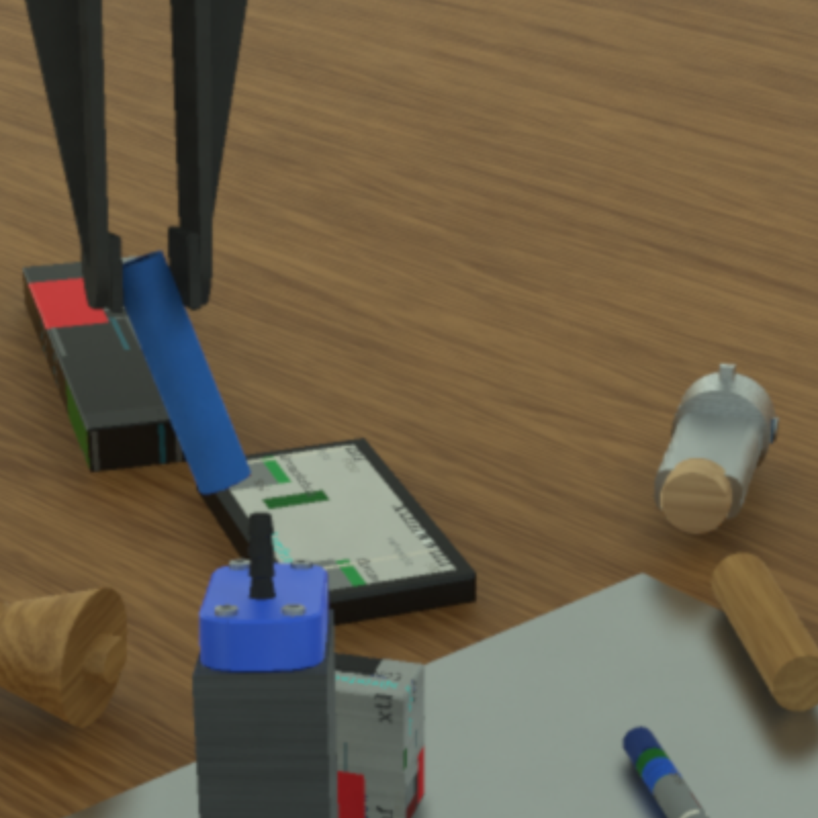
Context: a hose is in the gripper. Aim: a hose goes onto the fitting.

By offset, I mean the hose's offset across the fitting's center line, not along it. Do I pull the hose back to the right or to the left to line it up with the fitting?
right

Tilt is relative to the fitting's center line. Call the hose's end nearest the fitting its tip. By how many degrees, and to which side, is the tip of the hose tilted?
20° to the right

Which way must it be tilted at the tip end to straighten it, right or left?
left

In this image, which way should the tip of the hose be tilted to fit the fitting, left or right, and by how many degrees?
Left, 20 degrees

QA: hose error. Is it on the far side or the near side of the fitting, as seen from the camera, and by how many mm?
Far side, 5.1 mm

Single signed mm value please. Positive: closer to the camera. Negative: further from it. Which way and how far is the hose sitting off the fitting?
-5.1
